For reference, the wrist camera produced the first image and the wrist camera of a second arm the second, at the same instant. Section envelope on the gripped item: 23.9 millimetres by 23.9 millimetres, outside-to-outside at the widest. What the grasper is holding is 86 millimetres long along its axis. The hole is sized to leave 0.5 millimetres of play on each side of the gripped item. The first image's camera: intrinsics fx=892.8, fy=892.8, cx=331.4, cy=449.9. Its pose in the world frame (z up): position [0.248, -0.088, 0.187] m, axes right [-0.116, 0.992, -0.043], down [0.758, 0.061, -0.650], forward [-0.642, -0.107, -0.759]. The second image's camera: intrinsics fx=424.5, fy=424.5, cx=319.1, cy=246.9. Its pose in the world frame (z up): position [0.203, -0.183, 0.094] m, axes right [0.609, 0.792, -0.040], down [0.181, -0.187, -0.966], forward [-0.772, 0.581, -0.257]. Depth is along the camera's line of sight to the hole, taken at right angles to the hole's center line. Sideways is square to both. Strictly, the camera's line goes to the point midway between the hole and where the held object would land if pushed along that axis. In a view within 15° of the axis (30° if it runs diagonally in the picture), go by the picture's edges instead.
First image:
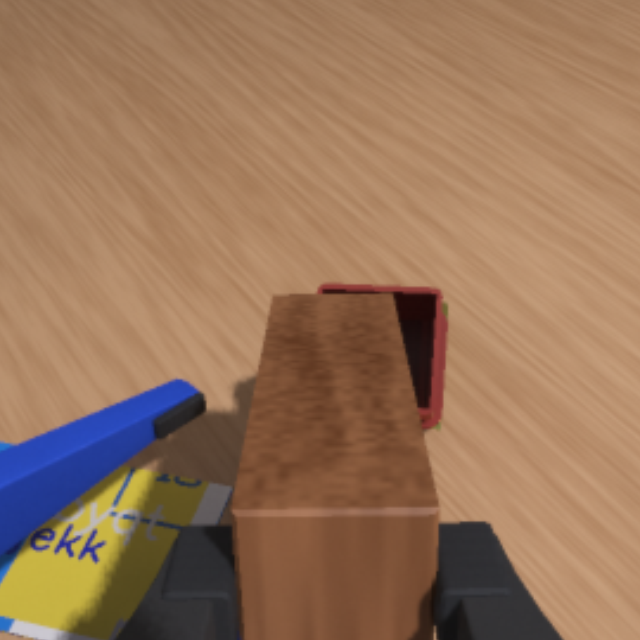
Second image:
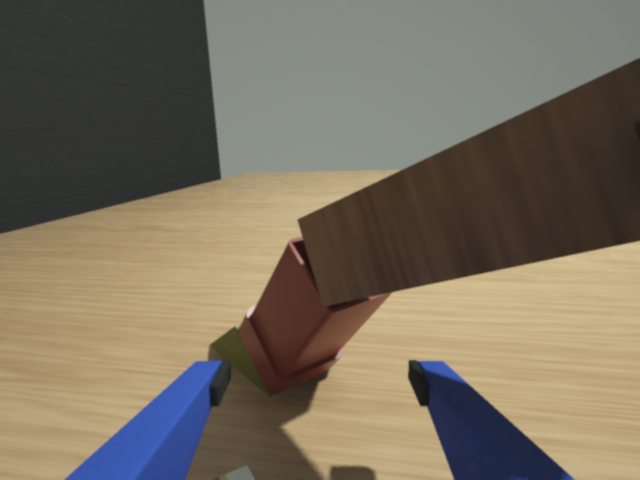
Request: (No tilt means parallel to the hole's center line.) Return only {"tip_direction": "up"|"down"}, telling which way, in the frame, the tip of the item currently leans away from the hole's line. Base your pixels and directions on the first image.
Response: {"tip_direction": "up"}

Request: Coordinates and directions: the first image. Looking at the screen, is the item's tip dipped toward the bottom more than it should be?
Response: No

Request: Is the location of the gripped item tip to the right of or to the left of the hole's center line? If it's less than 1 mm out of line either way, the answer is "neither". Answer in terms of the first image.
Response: left

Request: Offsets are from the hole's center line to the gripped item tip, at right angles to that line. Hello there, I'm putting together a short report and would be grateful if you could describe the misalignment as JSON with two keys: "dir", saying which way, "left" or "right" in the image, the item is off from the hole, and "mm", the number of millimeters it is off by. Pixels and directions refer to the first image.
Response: {"dir": "left", "mm": 8.2}

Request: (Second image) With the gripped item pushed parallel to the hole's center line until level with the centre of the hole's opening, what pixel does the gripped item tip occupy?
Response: (325, 275)

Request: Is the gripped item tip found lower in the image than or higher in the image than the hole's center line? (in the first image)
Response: lower

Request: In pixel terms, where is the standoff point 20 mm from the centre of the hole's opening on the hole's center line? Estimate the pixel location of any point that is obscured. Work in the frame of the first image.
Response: (370, 337)

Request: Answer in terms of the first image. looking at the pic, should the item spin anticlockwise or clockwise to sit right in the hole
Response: clockwise

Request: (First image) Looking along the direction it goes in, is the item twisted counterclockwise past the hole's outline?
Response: Yes.

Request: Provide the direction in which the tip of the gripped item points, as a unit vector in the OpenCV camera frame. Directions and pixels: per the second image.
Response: [-0.64, 0.24, 0.73]

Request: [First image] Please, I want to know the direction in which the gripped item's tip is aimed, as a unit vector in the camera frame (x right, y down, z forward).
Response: [0.00, -0.45, 0.90]

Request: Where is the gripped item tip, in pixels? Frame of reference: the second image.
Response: (339, 254)

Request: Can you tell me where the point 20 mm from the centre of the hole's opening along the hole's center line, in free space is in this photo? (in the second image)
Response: (371, 224)

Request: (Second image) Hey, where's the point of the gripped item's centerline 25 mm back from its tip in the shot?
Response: (409, 231)

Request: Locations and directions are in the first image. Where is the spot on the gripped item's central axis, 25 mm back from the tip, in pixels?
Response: (333, 396)

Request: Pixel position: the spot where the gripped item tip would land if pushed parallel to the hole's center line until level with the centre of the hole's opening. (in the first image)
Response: (338, 354)

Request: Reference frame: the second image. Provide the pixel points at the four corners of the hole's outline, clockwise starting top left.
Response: (291, 242), (351, 229), (392, 287), (331, 309)

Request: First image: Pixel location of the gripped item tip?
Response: (333, 349)

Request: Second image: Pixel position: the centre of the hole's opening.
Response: (342, 265)

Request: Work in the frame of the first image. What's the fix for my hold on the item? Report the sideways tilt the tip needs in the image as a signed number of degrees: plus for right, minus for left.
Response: 6°

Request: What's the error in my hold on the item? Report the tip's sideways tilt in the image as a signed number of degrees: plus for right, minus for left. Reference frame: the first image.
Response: -6°

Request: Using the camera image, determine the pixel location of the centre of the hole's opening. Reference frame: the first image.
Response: (376, 348)

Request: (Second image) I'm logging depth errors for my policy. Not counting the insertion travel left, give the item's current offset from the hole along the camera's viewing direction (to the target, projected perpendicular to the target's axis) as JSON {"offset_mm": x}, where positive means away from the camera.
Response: {"offset_mm": -7.9}

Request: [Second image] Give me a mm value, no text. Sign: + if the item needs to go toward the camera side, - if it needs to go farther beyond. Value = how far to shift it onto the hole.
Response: -7.9

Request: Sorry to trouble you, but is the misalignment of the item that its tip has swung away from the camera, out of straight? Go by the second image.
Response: Yes

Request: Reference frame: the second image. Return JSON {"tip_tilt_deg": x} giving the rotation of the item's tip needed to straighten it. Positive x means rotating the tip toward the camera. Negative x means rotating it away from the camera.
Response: {"tip_tilt_deg": 7}
